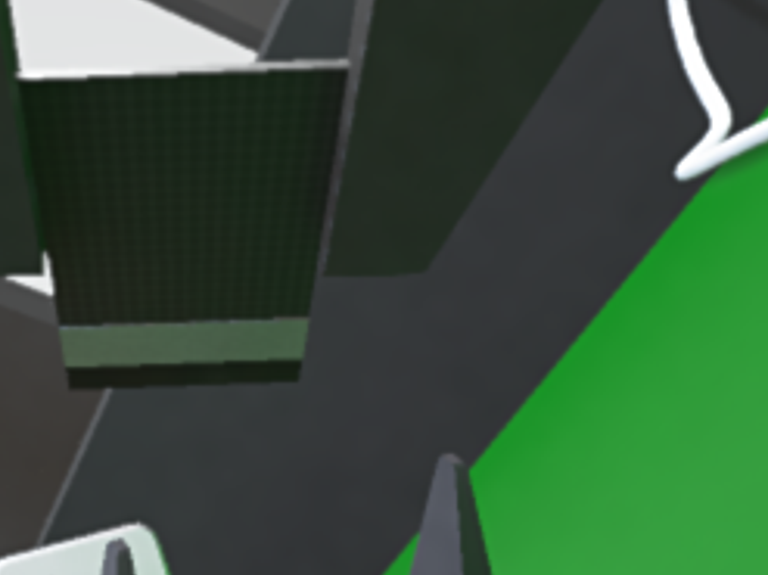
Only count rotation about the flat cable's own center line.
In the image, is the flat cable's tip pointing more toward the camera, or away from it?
Away
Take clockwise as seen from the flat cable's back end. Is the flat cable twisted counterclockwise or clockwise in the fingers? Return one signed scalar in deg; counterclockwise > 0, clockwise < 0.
2
